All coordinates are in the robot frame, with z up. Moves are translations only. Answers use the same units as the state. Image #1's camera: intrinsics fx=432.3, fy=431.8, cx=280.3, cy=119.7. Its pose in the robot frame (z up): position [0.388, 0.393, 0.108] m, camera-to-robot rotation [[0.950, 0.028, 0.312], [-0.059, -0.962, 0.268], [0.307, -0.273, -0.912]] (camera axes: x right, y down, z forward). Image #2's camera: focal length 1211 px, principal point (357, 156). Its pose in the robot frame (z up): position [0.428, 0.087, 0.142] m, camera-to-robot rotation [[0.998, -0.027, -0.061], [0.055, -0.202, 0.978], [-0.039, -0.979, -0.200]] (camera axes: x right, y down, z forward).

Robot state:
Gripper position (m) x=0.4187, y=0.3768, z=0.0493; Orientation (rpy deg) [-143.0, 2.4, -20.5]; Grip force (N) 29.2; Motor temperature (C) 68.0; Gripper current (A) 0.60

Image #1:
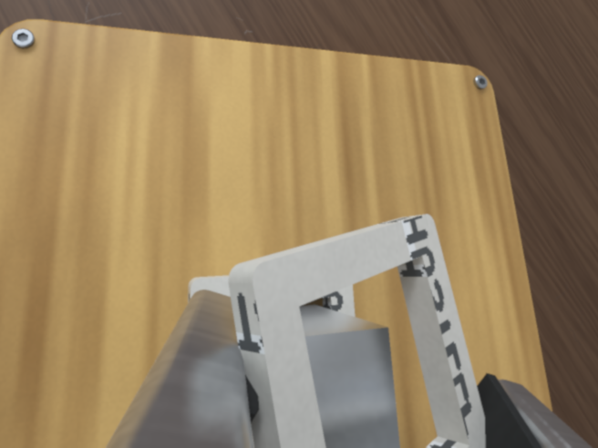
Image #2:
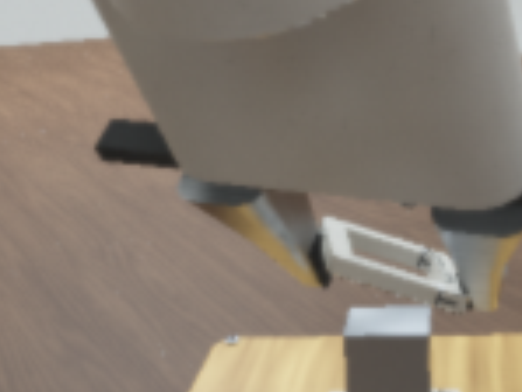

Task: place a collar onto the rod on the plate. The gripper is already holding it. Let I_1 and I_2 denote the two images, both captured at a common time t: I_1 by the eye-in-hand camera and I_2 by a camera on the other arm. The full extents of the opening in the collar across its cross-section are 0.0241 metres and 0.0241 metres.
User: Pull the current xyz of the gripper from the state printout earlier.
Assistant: x=0.4187, y=0.3768, z=0.0493

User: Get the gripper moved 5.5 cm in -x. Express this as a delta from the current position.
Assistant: x=-0.0550, y=0.0000, z=0.0000

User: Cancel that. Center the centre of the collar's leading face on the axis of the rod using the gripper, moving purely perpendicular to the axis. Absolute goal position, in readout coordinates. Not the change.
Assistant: x=0.4187, y=0.3699, z=0.0493
